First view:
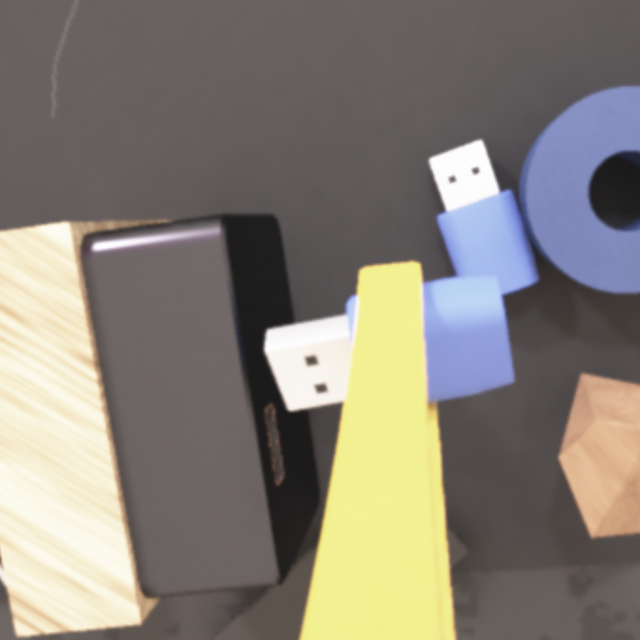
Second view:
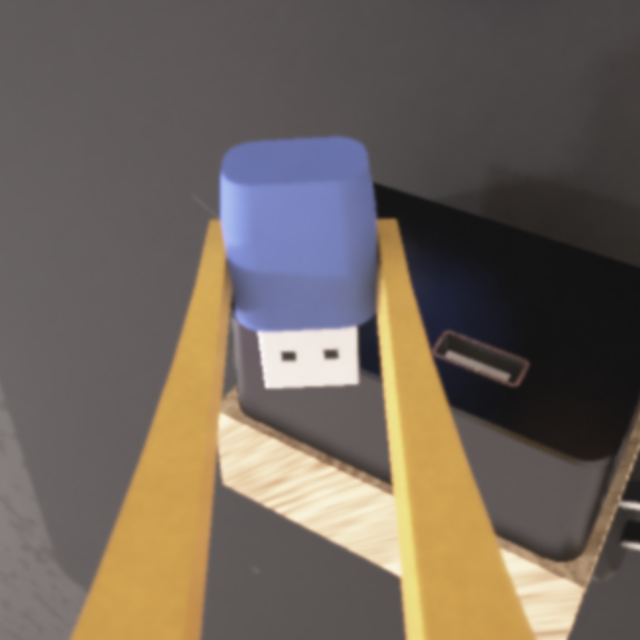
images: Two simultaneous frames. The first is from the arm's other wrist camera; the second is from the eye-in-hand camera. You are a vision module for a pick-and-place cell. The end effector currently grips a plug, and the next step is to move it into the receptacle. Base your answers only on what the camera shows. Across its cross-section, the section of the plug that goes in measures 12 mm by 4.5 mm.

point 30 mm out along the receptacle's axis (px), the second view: (506, 186)
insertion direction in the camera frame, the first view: [-0.99, 0.12, 0.08]
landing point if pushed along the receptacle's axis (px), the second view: (313, 411)
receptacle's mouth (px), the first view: (274, 443)
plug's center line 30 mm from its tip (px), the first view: (487, 332)
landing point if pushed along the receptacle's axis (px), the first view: (227, 377)
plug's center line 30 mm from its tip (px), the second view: (296, 180)
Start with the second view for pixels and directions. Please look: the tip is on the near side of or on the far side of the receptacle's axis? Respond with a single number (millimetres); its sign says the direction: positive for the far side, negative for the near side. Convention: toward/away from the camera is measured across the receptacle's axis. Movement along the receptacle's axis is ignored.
-12.8
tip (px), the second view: (312, 374)
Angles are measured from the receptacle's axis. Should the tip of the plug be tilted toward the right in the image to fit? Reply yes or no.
no
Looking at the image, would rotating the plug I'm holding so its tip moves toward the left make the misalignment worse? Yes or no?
No
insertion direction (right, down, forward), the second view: [0.01, 0.77, 0.63]
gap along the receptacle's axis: 7.3 mm
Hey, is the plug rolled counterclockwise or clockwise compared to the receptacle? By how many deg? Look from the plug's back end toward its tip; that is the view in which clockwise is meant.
counterclockwise, 32 deg
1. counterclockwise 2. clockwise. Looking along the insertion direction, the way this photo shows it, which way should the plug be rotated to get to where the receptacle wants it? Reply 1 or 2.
2
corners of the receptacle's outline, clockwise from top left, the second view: (447, 332), (527, 362), (514, 384), (433, 352)
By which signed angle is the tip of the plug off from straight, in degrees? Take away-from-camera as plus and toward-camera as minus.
-2°
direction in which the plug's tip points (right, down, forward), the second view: [0.06, 0.80, 0.60]
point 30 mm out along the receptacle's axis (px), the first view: (451, 423)
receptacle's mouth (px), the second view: (480, 357)
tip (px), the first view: (277, 371)
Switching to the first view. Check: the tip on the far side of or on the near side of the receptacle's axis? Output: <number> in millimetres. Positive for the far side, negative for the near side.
-23.5
